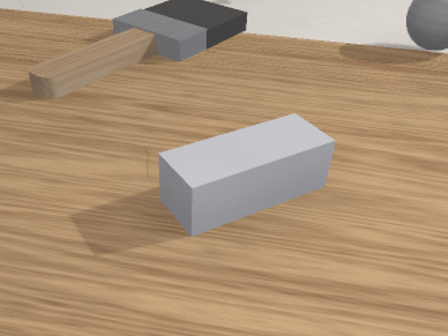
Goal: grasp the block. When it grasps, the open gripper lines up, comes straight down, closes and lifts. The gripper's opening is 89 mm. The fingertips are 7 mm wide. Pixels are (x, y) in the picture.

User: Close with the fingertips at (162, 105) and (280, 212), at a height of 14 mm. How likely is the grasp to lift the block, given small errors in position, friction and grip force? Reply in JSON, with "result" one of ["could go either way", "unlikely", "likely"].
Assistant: {"result": "likely"}
